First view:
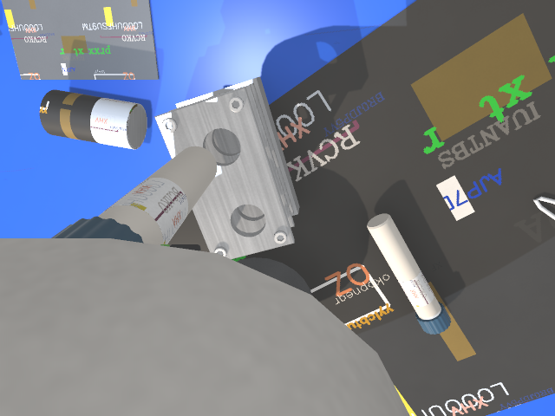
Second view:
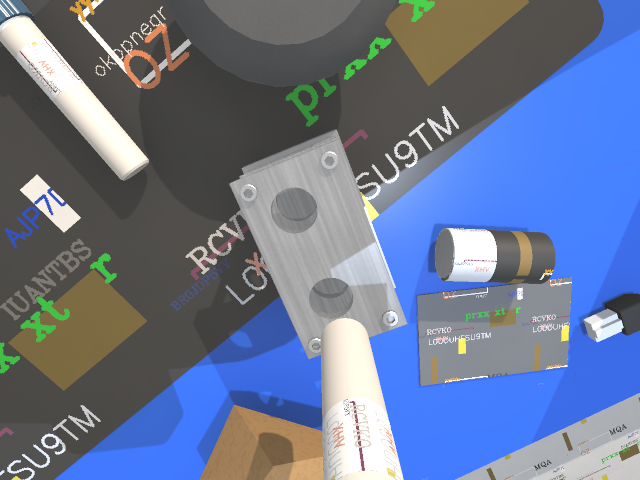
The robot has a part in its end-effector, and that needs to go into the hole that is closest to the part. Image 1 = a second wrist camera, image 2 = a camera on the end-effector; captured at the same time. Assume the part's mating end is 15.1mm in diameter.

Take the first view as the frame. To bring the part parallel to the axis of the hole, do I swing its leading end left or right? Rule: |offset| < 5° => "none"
none
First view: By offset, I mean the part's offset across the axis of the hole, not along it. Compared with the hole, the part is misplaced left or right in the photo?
Left
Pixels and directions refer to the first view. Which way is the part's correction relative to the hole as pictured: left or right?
Right
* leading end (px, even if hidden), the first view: [197, 165]
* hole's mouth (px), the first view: [221, 147]
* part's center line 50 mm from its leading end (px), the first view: [148, 216]
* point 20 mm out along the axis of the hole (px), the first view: [213, 157]
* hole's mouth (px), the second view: [331, 298]
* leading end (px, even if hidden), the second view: [344, 338]
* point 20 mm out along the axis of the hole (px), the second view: [332, 321]
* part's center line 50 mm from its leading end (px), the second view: [359, 455]
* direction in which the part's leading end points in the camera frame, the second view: [-0.01, -0.26, 0.96]
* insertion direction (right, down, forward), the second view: [0.00, -0.27, 0.96]
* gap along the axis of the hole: 32.7 mm
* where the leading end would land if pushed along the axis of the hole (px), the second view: [339, 297]
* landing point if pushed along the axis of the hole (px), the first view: [214, 147]
